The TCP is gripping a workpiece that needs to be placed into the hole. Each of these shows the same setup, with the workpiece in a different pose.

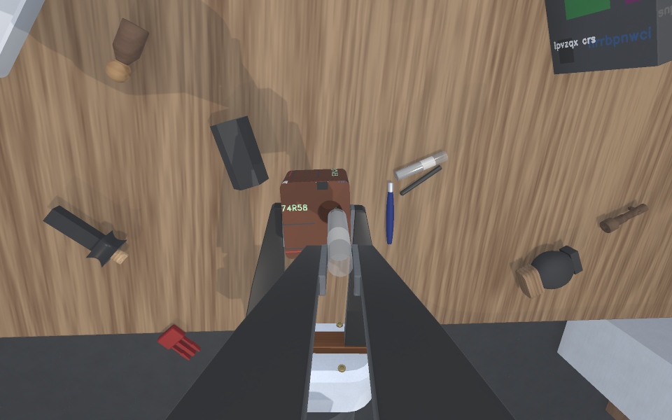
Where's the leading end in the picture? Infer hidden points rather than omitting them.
[336, 216]

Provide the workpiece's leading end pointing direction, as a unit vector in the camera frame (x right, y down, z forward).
[-0.02, -0.33, 0.95]

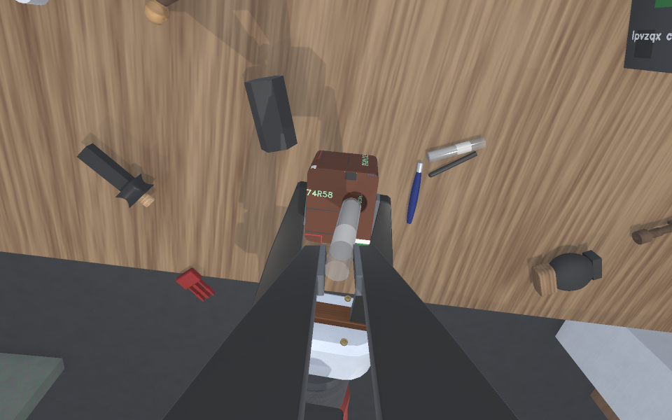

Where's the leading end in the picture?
[351, 205]

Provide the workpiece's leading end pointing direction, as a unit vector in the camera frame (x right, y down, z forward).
[0.15, -0.48, 0.86]

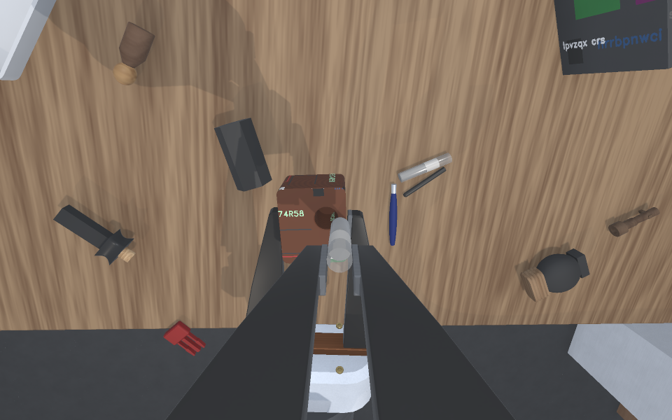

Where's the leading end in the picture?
[340, 225]

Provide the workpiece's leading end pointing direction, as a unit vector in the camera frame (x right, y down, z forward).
[0.02, -0.20, 0.98]
